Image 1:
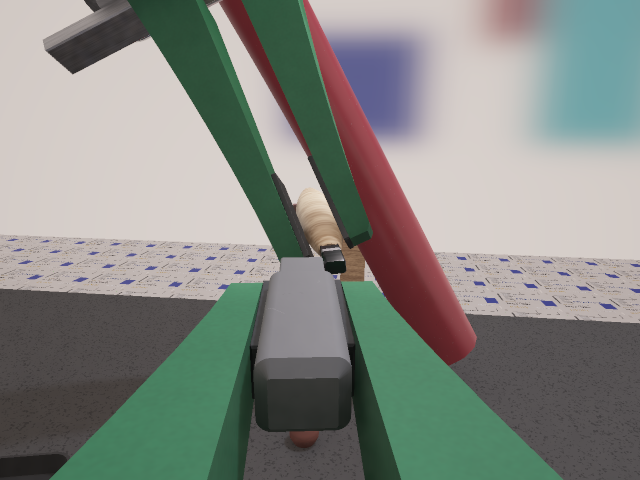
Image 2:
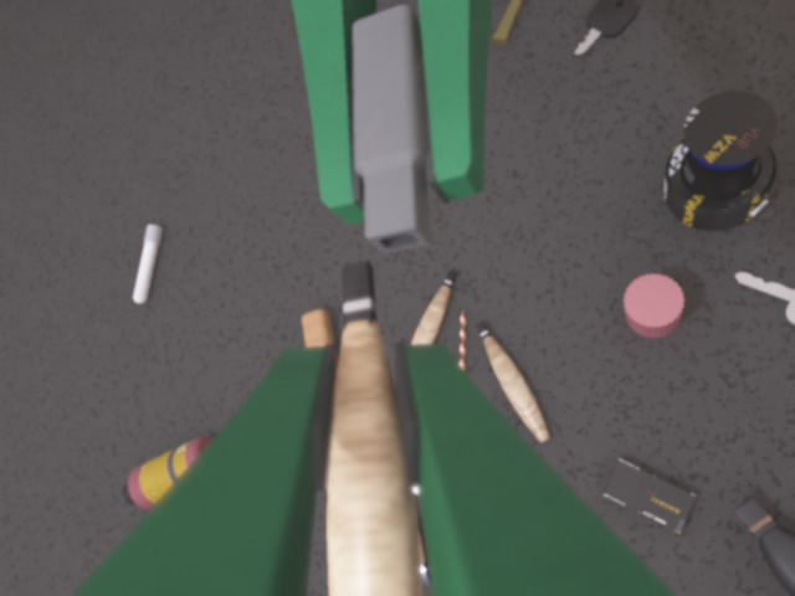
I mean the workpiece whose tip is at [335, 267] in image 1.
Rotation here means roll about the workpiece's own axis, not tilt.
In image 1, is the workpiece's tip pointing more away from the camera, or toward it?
Toward
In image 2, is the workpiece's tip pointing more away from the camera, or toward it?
Away
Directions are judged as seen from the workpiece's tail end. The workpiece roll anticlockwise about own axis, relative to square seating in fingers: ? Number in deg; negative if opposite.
20
